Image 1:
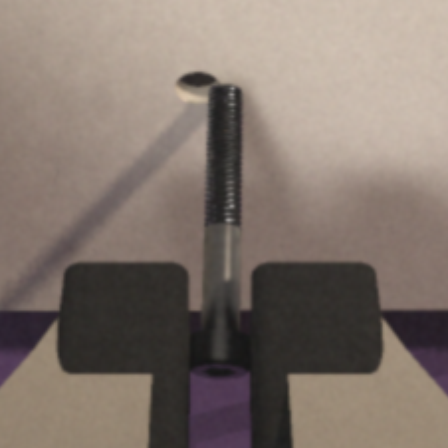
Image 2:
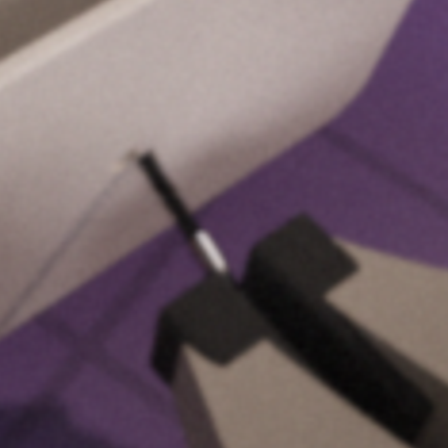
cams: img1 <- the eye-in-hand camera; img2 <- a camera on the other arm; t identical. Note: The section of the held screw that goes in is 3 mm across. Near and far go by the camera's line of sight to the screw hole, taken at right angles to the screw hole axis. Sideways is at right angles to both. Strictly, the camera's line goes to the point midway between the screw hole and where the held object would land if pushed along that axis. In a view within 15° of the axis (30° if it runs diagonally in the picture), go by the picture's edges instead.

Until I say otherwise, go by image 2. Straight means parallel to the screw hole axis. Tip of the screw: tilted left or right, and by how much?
Right by 9.3°

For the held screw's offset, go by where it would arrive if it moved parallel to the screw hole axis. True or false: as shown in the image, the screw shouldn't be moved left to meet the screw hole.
False

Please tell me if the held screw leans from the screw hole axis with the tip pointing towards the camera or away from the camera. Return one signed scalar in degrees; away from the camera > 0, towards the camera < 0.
-15.4

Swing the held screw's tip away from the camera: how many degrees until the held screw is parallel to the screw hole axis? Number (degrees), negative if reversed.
15.4
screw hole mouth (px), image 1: x=198, y=88
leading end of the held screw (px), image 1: x=225, y=90
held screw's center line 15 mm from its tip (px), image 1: x=221, y=274
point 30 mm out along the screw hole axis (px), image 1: x=192, y=435
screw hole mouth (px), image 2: x=124, y=161
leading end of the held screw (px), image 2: x=142, y=154
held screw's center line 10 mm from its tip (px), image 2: x=188, y=225
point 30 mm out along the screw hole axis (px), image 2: x=296, y=355
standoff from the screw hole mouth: 1 mm
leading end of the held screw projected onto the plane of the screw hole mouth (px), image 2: x=139, y=150
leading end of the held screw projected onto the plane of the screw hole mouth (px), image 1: x=225, y=85

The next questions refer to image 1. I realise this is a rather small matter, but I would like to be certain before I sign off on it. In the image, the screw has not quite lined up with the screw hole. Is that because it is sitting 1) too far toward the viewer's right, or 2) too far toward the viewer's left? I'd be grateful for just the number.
1

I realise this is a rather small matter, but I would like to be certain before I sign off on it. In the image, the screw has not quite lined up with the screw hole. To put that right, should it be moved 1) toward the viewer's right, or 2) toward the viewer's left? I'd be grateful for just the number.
2
